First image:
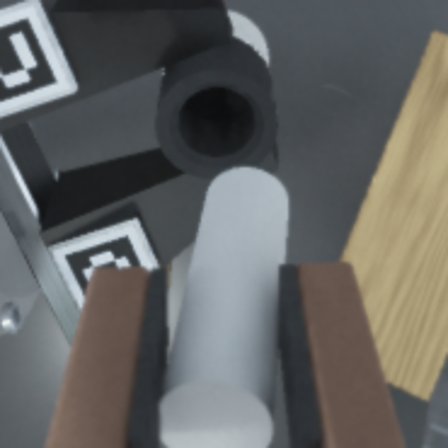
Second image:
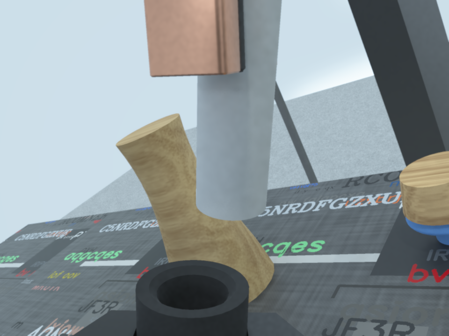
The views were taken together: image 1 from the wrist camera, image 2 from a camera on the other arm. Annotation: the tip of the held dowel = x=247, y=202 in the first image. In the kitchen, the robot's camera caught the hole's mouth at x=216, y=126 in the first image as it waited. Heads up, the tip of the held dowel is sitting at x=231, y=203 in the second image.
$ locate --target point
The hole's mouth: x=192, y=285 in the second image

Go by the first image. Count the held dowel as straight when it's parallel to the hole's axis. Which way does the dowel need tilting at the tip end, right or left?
Left
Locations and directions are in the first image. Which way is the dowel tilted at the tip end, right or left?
Right
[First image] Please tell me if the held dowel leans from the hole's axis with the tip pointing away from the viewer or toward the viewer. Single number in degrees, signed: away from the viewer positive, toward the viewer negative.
-2
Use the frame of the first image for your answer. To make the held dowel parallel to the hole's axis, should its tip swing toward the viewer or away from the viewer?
away
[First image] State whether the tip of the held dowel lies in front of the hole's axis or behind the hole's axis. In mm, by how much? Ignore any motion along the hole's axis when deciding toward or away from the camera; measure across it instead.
5.4 mm behind
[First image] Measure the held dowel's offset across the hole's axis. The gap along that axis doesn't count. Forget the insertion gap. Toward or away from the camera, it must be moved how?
Toward the camera
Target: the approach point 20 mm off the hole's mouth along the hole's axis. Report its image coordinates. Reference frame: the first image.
x=216, y=191
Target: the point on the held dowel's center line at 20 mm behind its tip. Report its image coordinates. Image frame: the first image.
x=233, y=294
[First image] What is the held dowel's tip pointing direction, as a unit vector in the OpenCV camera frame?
[0.08, -0.37, 0.93]
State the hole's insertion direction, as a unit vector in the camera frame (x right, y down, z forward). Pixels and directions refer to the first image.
[-0.04, -0.33, 0.94]
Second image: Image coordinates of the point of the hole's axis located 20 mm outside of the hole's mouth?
x=194, y=179
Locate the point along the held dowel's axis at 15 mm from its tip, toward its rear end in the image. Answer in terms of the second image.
x=234, y=122
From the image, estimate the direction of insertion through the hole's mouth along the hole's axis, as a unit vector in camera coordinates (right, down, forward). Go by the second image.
[-0.03, 0.97, 0.26]
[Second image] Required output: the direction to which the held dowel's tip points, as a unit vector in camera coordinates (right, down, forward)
[-0.03, 0.92, 0.38]
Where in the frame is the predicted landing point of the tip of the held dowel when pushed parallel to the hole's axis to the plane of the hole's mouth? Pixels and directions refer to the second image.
x=228, y=279
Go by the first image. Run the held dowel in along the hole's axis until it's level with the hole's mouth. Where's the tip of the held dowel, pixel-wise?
x=244, y=154
